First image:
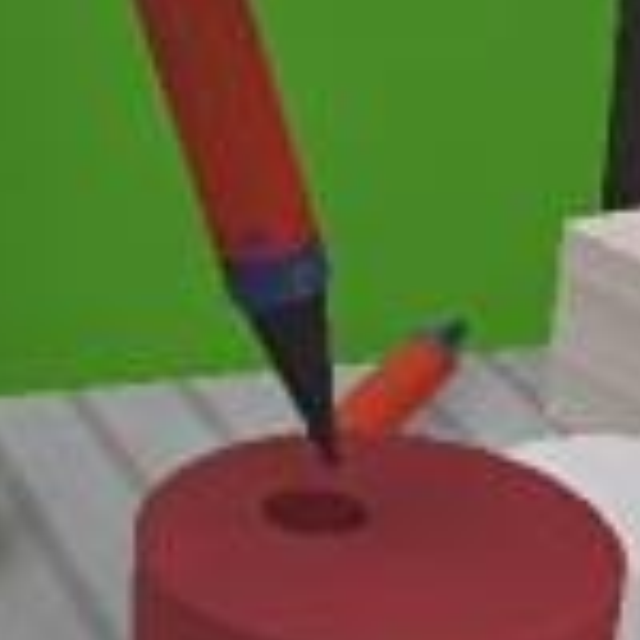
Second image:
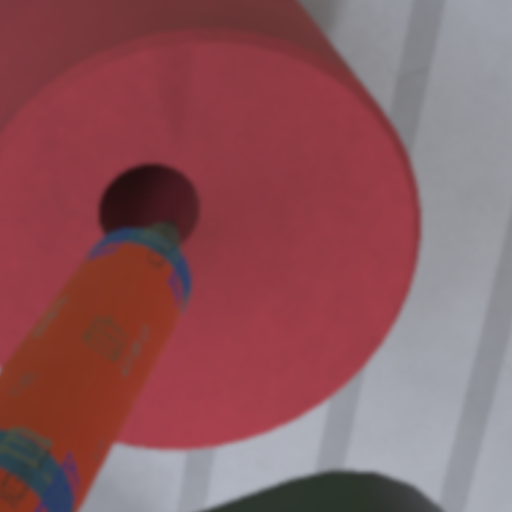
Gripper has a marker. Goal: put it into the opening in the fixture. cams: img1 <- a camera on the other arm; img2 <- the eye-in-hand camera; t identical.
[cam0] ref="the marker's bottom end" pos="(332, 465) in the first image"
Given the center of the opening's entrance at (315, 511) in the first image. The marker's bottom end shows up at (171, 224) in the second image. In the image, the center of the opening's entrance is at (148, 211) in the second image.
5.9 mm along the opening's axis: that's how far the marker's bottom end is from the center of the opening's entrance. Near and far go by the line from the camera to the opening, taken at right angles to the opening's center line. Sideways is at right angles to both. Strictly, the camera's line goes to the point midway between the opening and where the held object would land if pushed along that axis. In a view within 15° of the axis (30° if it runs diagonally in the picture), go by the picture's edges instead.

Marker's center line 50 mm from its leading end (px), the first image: (221, 95)
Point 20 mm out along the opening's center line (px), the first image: (325, 364)
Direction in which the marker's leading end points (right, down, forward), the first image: [0.34, 0.84, 0.42]
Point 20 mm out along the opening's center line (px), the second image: (168, 271)
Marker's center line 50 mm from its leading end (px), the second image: (91, 351)
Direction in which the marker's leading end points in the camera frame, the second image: [0.31, -0.35, 0.89]
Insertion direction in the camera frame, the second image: [0.01, -0.46, 0.89]
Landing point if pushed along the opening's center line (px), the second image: (165, 208)
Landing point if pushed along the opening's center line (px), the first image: (329, 507)
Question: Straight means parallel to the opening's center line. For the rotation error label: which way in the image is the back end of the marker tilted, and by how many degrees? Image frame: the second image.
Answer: Left, 14°
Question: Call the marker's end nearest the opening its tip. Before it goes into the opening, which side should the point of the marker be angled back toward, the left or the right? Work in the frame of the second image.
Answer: It should be angled back toward the left.
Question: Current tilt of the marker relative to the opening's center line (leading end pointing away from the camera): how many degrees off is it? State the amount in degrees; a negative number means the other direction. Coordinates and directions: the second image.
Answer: 12
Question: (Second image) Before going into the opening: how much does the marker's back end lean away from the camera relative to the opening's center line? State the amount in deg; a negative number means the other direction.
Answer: -12
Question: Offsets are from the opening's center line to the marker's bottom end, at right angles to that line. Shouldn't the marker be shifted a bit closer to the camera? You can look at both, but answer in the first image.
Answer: Yes
